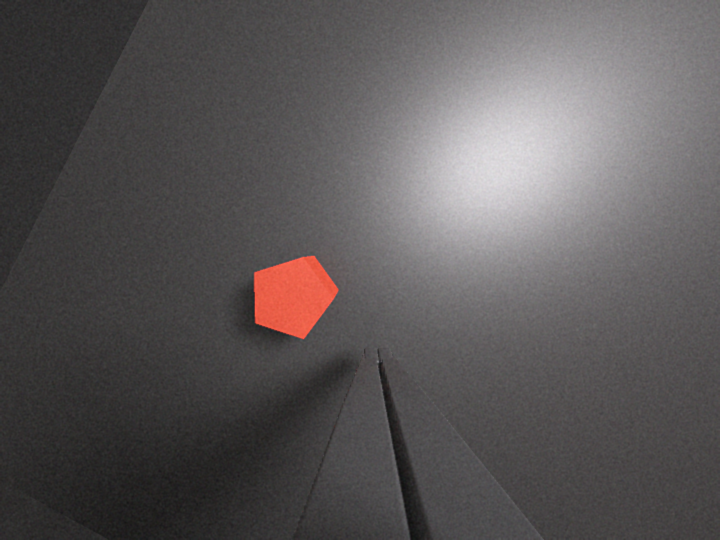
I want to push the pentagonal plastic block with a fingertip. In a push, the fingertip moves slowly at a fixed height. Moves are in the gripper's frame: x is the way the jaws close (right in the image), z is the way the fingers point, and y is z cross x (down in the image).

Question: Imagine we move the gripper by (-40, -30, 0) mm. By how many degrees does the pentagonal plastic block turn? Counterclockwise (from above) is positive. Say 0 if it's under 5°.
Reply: 0

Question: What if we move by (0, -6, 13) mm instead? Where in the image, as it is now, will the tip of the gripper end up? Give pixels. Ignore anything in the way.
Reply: (376, 341)

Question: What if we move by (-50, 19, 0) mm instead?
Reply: (295, 388)

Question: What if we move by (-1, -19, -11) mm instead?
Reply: (376, 333)
